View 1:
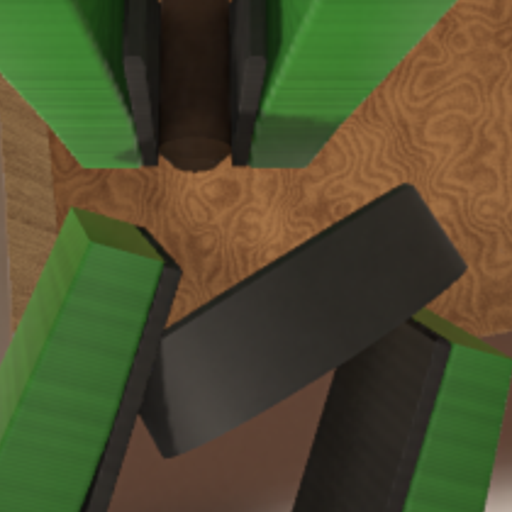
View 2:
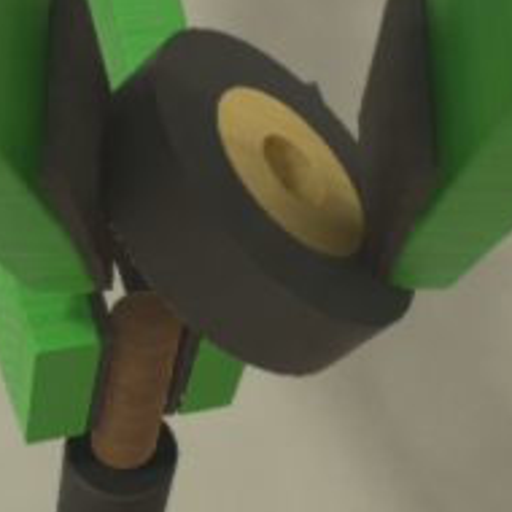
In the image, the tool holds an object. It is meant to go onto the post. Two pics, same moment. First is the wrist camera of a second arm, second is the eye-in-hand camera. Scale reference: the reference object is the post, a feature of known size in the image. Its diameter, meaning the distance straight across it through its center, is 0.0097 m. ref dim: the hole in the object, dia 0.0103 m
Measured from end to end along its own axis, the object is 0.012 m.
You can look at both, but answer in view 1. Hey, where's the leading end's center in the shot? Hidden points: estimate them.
(262, 271)

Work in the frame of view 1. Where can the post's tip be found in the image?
(195, 165)

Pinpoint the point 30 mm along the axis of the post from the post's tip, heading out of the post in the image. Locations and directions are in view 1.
(195, 407)

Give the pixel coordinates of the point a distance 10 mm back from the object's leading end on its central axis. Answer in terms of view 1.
(305, 343)

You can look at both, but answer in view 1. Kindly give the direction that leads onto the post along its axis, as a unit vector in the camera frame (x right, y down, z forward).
[0.00, -0.91, 0.42]

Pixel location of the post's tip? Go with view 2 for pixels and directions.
(148, 308)

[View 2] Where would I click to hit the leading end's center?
(225, 225)

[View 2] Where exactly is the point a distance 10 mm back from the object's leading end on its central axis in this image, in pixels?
(281, 179)

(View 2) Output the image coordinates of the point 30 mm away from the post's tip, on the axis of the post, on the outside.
(180, 134)

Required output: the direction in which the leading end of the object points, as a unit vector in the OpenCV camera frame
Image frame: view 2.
[-0.68, 0.56, 0.47]

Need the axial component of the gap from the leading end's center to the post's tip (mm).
14

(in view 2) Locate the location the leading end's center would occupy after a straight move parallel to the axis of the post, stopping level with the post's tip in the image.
(207, 298)

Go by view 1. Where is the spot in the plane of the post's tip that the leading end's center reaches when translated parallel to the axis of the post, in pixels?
(258, 164)

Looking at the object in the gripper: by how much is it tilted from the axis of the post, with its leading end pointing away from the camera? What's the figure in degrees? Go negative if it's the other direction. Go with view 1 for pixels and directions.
-11

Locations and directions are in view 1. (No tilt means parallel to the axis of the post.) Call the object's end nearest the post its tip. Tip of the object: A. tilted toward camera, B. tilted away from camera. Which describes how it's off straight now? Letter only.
A

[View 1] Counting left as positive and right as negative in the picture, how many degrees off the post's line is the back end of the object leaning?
-31°

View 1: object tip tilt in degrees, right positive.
-31
